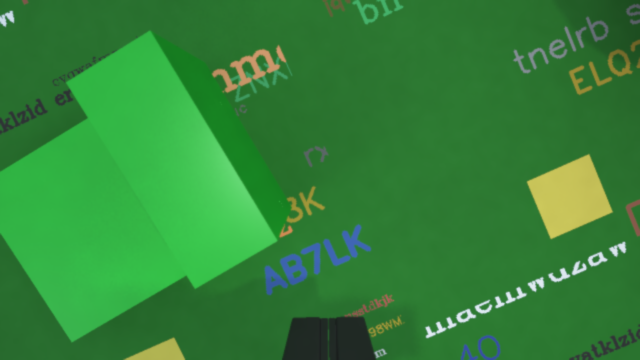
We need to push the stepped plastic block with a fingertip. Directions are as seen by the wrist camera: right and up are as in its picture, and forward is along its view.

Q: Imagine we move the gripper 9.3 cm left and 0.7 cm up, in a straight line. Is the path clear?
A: Yes.
